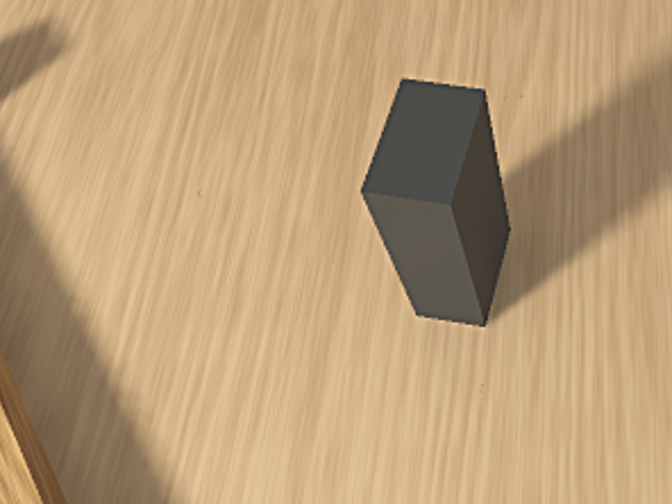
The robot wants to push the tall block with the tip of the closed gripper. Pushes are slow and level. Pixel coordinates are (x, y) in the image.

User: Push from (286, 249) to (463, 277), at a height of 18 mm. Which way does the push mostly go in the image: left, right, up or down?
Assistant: right

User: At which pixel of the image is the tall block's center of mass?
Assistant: (447, 213)

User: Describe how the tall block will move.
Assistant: It slides, and turns counterclockwise by about 40° (seen from above).
